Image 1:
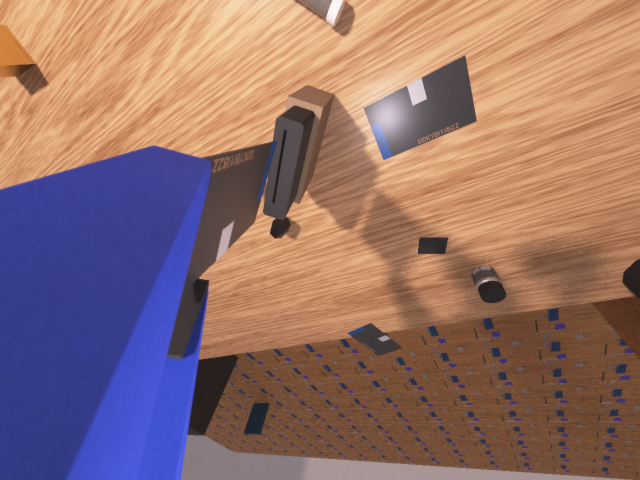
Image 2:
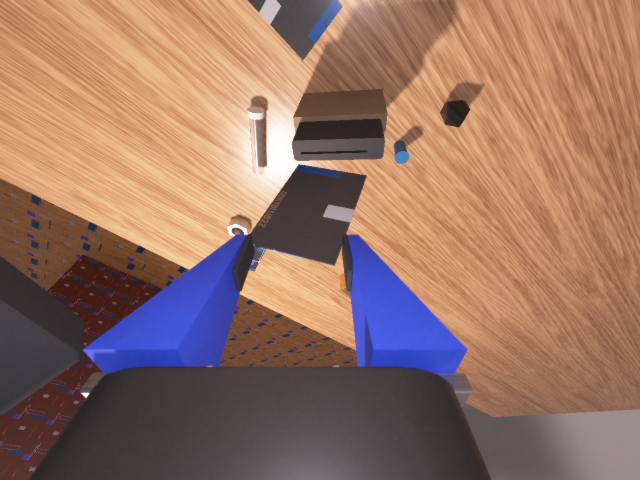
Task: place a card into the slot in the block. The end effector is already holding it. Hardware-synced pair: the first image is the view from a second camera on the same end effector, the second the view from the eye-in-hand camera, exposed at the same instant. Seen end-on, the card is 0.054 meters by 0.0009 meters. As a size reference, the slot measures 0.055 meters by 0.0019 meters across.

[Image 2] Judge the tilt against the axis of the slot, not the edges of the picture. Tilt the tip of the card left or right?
Left

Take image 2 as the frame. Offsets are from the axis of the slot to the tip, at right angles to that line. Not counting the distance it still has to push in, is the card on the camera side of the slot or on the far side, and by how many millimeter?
On the far side, 2 mm.

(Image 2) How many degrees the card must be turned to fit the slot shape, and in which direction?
4° counterclockwise

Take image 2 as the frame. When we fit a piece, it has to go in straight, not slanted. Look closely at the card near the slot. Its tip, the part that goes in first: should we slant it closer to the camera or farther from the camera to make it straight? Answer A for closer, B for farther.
B
